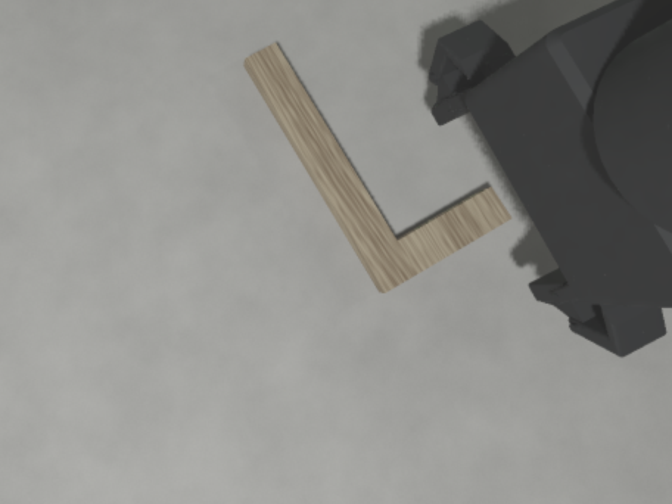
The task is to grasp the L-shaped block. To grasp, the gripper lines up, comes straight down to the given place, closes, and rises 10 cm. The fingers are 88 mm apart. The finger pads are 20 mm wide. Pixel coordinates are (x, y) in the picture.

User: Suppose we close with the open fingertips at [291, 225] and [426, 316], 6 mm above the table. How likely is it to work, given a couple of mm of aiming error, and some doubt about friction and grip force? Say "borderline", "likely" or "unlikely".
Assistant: unlikely
